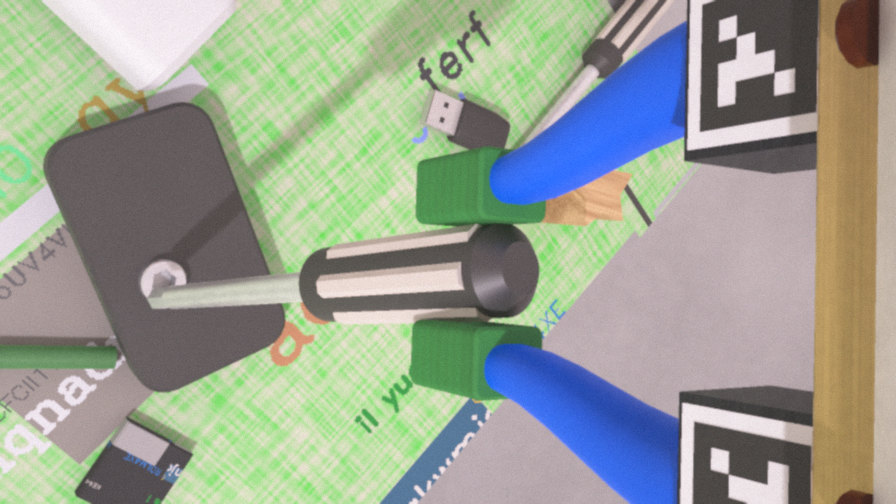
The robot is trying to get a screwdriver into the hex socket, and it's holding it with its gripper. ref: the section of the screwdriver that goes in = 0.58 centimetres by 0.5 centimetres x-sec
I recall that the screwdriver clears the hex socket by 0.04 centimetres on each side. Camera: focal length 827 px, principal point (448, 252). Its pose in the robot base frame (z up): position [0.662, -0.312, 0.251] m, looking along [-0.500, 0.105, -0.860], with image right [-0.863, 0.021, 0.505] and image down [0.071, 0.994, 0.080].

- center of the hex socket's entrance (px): (164, 282)
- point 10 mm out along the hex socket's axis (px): (172, 286)
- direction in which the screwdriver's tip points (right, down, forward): [-0.66, 0.07, 0.75]
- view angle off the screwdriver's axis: 22°
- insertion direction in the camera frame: [-0.50, -0.08, 0.86]
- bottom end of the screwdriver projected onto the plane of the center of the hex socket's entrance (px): (145, 291)
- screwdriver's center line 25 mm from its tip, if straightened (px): (179, 312)
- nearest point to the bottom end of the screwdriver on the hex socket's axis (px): (177, 289)
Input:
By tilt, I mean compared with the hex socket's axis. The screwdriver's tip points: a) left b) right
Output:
a
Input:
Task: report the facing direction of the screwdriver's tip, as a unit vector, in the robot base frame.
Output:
[0.20, 0.14, -0.97]
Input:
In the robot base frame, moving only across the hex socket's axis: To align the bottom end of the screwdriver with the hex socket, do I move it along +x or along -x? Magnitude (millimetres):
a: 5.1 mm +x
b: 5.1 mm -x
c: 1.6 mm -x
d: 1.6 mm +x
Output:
b
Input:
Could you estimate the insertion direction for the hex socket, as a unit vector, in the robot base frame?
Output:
[0.00, 0.00, -1.00]
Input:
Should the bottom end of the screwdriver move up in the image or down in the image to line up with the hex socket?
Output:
up
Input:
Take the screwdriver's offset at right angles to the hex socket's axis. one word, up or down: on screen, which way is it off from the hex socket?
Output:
down
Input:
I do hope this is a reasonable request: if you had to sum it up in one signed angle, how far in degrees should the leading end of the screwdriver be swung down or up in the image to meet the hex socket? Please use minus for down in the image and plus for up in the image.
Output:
+8°
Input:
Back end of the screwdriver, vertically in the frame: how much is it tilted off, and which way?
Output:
8°, up
